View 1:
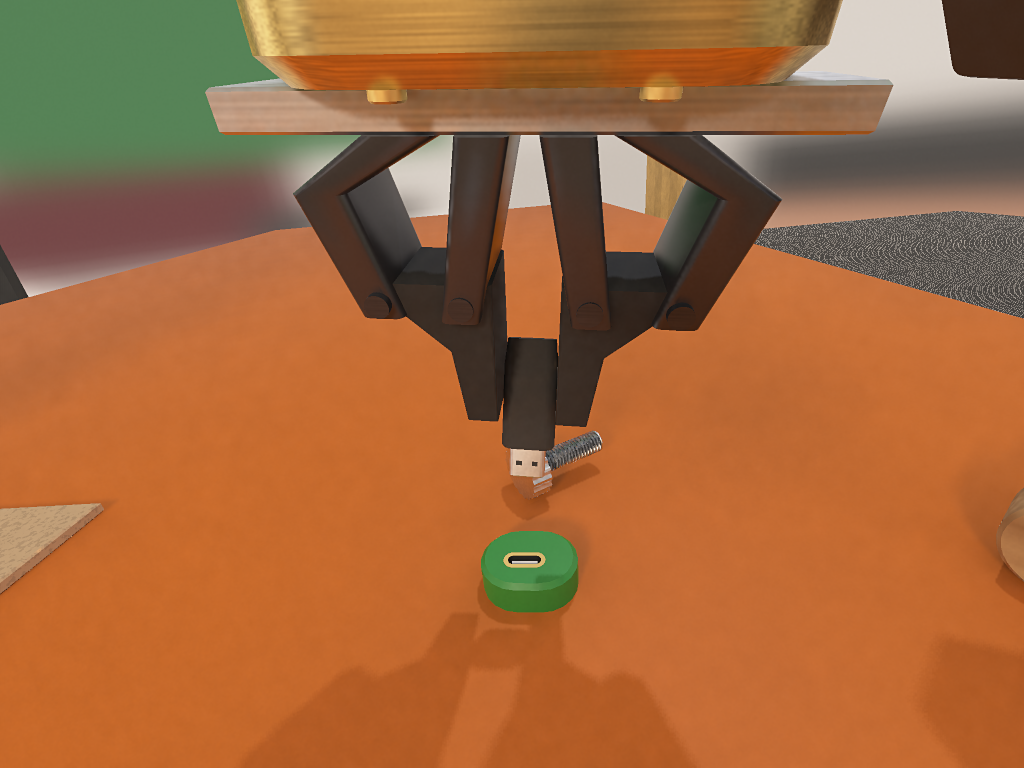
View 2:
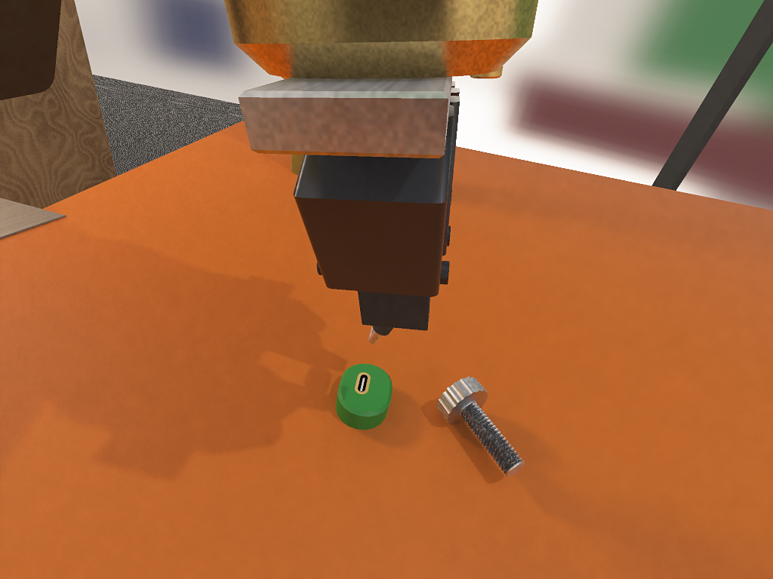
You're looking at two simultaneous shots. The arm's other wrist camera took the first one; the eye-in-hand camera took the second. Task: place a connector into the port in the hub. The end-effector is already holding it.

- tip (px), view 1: (526, 475)
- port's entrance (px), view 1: (524, 559)
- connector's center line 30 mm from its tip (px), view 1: (532, 347)
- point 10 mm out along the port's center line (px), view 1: (521, 530)
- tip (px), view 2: (372, 334)
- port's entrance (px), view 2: (362, 383)
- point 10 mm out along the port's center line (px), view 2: (366, 364)
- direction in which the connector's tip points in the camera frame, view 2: [-0.46, 0.66, 0.59]
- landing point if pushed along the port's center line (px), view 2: (361, 388)
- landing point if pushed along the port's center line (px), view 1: (534, 559)
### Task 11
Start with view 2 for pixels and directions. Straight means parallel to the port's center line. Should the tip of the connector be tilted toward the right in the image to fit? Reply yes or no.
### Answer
yes
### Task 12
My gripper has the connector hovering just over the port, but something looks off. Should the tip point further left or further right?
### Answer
Further right.
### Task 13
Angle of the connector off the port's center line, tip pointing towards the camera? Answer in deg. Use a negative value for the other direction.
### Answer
-5.8
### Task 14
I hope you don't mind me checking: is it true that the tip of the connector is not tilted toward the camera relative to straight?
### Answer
Yes
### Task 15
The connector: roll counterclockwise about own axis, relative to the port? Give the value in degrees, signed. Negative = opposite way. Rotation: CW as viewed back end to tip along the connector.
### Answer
-1.1
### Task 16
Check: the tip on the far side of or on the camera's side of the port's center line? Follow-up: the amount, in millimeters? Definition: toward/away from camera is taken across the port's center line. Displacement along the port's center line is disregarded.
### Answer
camera's side, 2.5 mm
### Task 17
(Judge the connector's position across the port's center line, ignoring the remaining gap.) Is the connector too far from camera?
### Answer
No
